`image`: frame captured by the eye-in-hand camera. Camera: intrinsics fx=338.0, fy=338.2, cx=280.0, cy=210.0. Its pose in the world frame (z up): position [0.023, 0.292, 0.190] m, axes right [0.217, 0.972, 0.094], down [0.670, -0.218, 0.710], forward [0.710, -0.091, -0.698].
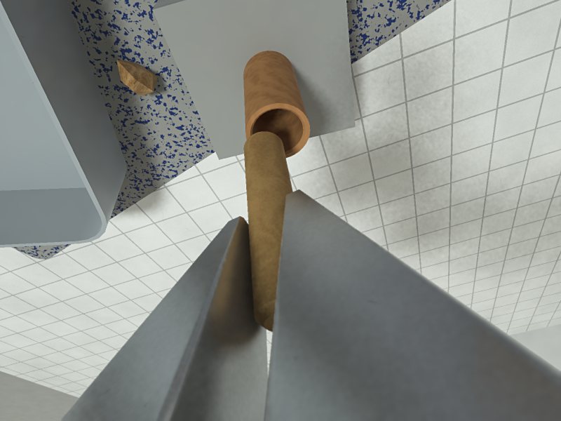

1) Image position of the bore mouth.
(278, 133)
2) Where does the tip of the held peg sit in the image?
(263, 145)
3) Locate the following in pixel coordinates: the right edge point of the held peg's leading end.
(277, 143)
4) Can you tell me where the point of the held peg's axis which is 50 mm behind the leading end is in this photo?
(277, 254)
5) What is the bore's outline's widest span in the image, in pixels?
51 px
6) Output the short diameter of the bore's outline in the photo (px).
44 px
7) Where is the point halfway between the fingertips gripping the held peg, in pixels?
(274, 221)
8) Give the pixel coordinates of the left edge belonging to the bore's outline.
(252, 136)
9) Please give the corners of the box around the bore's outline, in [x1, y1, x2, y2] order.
[252, 110, 303, 154]
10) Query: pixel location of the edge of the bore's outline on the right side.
(303, 129)
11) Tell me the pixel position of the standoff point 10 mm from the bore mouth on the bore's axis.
(280, 149)
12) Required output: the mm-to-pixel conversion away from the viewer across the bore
2.4
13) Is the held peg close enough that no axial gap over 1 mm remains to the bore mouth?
Yes
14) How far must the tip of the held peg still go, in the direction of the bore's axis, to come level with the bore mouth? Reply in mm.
0.3 mm
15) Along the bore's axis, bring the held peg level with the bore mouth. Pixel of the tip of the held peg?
(263, 145)
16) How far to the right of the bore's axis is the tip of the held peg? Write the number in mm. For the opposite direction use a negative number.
-5.9
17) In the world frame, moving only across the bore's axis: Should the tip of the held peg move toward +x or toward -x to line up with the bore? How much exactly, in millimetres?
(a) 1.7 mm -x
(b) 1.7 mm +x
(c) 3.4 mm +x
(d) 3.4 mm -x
d
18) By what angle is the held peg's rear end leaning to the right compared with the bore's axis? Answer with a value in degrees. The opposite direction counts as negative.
1
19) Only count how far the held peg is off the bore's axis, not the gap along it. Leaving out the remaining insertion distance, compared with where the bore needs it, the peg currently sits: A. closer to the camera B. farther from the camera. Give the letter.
B
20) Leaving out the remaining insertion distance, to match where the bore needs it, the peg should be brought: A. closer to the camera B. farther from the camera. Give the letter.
A
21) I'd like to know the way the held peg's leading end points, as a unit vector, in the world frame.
[0.00, -0.02, -1.00]
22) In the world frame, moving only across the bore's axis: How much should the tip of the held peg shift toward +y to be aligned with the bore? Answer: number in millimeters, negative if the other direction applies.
6.4
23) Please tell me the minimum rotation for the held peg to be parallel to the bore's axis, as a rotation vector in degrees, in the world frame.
[1, 0, 0]
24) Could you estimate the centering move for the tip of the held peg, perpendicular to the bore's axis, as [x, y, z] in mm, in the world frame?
[-3.4, 6.4, 0.0]
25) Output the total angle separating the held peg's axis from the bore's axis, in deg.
1 degree
